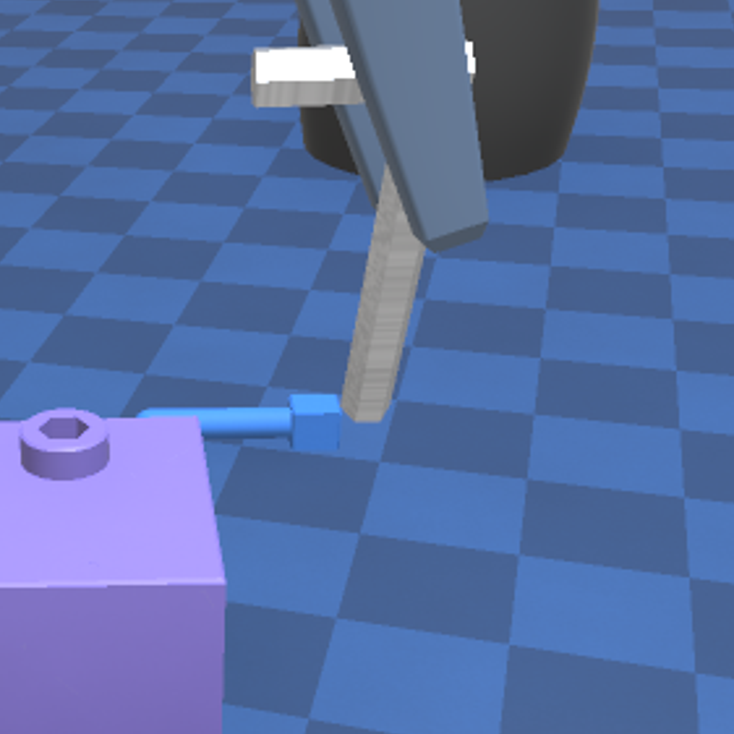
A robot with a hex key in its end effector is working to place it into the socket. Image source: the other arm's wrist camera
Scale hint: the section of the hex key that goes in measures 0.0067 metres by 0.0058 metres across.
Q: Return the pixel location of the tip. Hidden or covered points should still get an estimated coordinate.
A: (364, 407)
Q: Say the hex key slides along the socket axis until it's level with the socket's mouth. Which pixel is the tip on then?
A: (363, 414)
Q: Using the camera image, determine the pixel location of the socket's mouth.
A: (63, 428)
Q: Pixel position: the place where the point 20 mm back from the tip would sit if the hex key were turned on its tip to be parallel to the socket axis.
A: (375, 271)
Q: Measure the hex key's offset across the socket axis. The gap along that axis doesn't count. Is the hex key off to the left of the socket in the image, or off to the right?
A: It's off to the right.
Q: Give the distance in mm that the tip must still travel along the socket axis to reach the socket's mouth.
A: 1.1 mm
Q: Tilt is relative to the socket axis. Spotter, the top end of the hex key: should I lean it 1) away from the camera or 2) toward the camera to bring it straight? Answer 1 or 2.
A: 1
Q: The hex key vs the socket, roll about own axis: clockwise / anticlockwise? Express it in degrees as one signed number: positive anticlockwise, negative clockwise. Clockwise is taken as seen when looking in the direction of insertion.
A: 0
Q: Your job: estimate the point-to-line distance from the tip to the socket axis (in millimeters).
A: 41.4
